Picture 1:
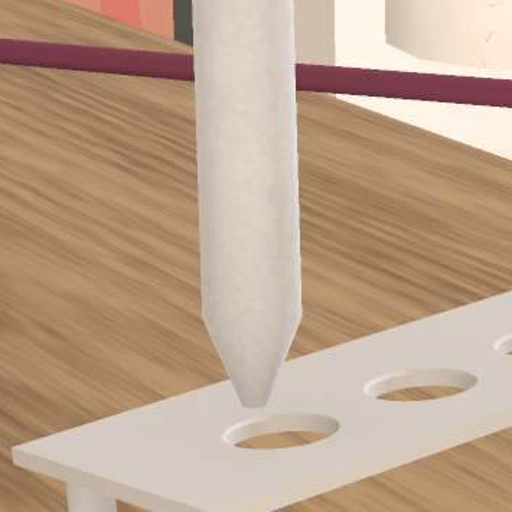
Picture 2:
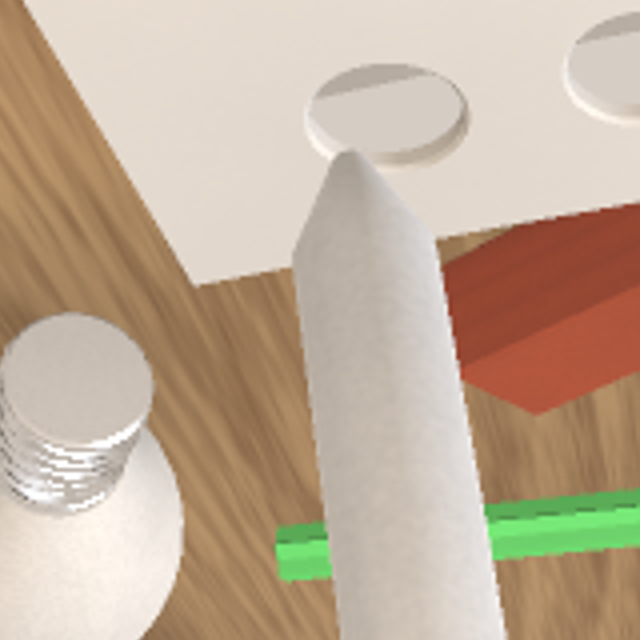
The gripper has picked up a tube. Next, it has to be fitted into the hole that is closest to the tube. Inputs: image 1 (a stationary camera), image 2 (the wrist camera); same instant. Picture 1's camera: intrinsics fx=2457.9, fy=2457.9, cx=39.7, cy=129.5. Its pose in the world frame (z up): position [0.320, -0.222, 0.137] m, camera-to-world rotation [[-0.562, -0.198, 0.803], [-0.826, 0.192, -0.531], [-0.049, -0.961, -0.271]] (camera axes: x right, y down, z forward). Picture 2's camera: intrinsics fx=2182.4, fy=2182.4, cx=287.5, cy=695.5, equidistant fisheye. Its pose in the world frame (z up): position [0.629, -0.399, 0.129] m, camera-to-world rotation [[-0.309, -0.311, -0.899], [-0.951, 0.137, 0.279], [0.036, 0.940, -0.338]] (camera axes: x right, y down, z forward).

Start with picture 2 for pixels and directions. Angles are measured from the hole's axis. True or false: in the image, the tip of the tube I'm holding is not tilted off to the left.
False

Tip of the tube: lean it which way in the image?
Right

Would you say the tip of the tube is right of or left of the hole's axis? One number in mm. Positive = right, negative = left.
-2.8

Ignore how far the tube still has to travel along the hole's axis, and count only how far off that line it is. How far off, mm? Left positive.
2.8 mm

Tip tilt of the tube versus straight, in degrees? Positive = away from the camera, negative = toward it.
+2°

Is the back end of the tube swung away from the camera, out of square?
No

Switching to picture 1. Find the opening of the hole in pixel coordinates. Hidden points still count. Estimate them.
[280, 430]

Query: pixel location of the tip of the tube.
[254, 405]

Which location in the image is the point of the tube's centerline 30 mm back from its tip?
[245, 109]

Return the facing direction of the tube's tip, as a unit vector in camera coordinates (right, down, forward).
[0.04, 1.00, 0.09]

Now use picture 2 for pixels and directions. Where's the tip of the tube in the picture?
[349, 162]

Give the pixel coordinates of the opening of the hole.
[386, 120]

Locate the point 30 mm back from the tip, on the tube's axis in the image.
[402, 504]

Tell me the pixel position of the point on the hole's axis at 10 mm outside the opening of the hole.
[389, 226]

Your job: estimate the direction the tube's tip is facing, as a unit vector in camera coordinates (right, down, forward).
[-0.10, -0.86, 0.49]

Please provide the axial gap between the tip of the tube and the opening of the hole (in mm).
3.4 mm

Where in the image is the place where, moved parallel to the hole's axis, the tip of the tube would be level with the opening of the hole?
[348, 127]

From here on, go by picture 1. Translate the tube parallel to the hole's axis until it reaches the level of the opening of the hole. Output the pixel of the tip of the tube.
[258, 437]

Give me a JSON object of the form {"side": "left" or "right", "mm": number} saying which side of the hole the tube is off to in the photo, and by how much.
{"side": "left", "mm": 2.3}

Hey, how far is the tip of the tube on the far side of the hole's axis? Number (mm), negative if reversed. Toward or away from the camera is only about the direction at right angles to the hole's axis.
-1.7

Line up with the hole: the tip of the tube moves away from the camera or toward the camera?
Away
